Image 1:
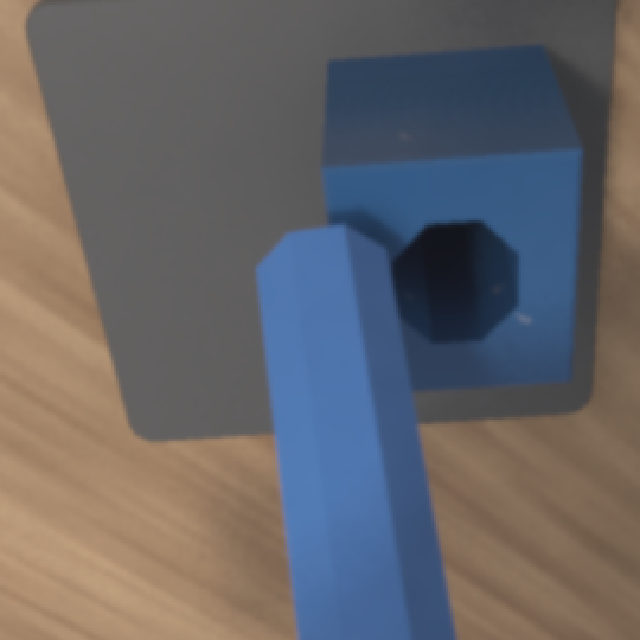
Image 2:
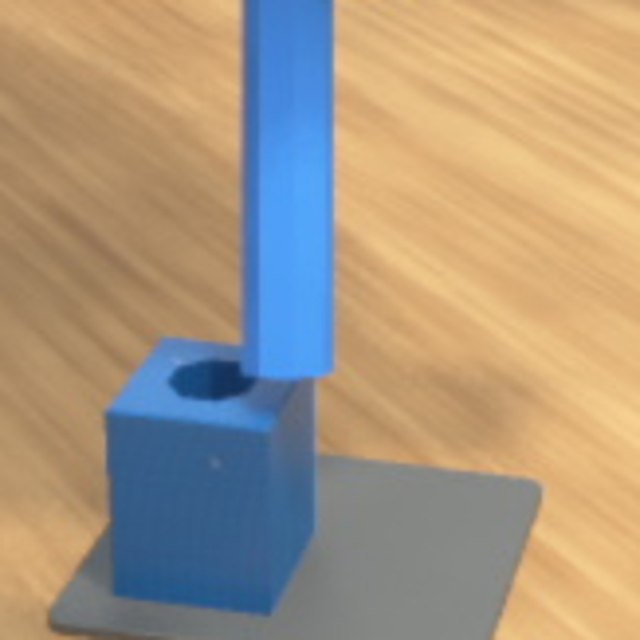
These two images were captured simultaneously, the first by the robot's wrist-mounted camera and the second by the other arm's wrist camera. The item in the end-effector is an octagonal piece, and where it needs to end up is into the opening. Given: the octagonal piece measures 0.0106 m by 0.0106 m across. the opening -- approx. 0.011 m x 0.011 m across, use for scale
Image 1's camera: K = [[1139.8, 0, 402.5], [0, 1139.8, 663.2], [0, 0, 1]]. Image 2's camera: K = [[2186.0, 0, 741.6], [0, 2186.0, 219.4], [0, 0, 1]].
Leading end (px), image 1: x=324, y=278
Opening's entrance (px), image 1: x=455, y=284
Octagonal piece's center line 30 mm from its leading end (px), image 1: x=370, y=592
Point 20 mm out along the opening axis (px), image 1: x=472, y=407
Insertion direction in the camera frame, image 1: [-0.03, -0.70, 0.72]
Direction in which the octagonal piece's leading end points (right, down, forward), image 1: [-0.14, -0.89, 0.44]
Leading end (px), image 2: x=287, y=372
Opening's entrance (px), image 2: x=212, y=380
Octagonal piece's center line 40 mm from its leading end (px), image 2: x=288, y=57
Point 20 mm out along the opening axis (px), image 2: x=209, y=240
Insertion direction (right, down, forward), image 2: [-0.08, 0.91, 0.40]
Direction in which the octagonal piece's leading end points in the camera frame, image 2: [-0.01, 1.00, 0.06]
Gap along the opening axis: 0.43 cm
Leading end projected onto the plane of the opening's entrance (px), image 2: x=288, y=402
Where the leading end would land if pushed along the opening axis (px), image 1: x=325, y=255
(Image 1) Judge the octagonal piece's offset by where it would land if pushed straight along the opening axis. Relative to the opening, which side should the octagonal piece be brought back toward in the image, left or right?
Right
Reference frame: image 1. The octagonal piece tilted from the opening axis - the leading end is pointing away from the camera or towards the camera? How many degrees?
Towards, 20°
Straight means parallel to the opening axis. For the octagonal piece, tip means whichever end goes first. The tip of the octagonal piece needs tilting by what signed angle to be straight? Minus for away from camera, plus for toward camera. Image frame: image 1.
-20°
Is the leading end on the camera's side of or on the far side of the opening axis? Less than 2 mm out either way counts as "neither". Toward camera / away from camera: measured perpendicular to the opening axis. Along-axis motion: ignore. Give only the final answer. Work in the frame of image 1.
Camera's side
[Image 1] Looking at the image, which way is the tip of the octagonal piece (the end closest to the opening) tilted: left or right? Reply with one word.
left
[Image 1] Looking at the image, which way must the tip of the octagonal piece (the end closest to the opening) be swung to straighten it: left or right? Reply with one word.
right
